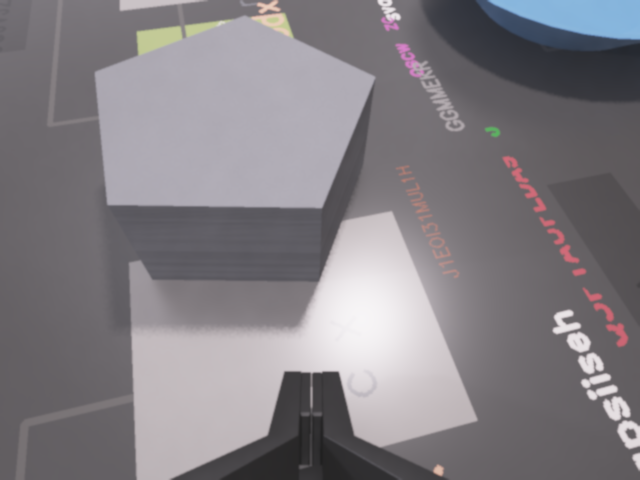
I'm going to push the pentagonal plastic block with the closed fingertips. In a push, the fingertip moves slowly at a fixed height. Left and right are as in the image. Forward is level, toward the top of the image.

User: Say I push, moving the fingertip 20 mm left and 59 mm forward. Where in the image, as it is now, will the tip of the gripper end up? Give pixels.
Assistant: [253, 212]

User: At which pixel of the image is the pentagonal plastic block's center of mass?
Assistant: [239, 152]

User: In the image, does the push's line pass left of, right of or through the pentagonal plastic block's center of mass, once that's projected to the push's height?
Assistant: Through it

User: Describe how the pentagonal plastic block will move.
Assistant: It slides along with almost no turn.

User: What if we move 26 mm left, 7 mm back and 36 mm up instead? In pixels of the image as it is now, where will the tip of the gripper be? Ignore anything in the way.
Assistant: [173, 382]
